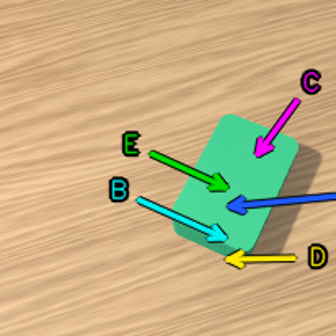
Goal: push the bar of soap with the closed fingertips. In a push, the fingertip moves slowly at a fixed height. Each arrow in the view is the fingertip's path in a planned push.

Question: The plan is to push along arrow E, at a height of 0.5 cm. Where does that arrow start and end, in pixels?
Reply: From (151, 153) to (225, 187)

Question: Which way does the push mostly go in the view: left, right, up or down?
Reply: right

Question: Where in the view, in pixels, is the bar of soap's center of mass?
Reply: (235, 186)

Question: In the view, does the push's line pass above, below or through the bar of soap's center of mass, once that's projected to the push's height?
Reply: Through it

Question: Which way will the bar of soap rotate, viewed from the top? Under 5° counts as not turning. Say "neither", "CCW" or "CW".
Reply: neither
